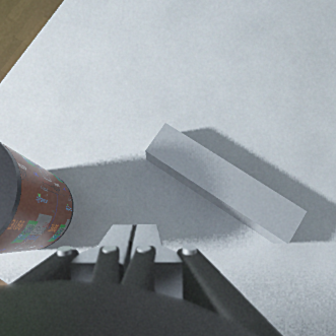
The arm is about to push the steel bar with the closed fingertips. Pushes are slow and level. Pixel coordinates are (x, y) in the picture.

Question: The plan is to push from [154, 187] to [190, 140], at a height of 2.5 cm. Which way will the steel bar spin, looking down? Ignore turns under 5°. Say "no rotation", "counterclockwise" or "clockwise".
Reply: clockwise
